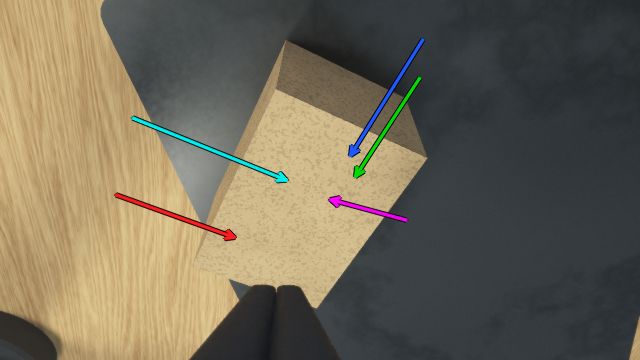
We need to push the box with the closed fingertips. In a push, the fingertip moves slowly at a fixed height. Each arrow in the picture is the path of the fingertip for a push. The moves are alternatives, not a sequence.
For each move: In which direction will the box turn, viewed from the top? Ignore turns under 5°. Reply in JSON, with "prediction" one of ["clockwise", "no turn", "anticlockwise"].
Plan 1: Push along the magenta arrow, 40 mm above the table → {"prediction": "no turn"}
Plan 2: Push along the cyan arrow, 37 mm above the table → {"prediction": "no turn"}
